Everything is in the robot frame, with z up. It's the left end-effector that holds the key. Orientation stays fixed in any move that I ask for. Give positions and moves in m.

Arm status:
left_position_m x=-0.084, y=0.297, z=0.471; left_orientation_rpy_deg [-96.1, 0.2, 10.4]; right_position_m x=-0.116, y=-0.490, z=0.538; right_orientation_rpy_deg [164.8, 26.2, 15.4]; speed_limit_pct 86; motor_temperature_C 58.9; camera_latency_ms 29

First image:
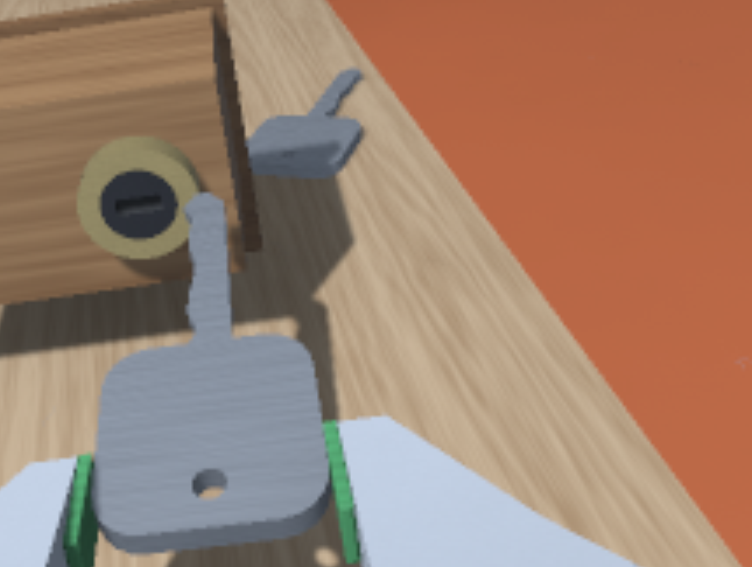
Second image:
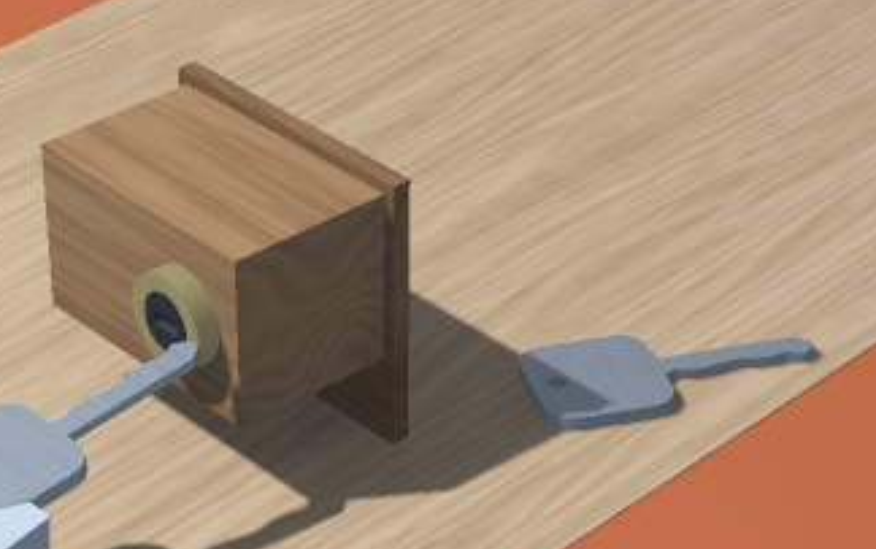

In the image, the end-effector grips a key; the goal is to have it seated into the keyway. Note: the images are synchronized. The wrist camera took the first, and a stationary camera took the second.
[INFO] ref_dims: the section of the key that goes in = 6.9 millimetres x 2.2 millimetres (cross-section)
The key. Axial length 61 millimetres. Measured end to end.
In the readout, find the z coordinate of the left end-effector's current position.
0.471
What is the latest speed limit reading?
86%
